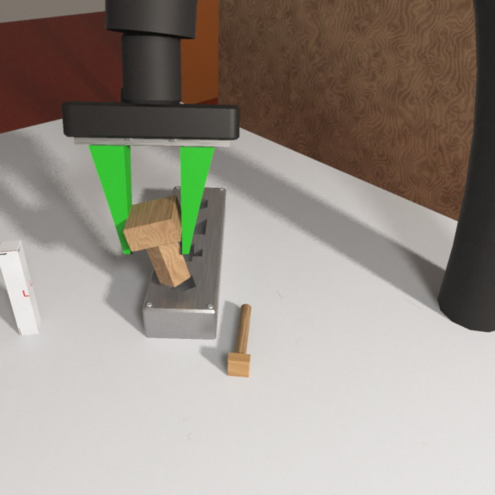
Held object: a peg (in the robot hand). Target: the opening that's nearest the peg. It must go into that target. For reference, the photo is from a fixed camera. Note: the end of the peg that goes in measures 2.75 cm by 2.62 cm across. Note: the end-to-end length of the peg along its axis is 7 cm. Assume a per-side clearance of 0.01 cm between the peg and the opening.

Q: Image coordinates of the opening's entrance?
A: x=181, y=282
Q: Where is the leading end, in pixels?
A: x=176, y=277
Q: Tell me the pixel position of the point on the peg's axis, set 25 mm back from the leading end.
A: x=167, y=255
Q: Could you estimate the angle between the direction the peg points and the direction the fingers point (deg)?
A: 22
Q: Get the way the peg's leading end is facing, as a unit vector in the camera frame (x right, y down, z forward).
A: [0.22, 0.80, 0.55]
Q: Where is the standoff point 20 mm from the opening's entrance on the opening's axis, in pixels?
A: x=180, y=265
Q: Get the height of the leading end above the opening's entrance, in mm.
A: 10.5
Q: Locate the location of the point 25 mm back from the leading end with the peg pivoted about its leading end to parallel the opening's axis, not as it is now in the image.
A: x=175, y=254
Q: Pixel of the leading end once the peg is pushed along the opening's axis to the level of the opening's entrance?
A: x=176, y=287
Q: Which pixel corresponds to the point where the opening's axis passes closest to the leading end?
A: x=180, y=273
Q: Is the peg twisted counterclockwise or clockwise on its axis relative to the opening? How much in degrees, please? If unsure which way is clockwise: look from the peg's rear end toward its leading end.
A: 3 deg counterclockwise
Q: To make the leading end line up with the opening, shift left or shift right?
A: Right
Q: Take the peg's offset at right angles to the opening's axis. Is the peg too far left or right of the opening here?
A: left
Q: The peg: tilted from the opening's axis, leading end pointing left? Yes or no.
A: No
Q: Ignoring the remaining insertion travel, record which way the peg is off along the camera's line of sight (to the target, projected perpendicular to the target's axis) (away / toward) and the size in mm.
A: Toward, 5.9 mm
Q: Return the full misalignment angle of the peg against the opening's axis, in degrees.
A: 15
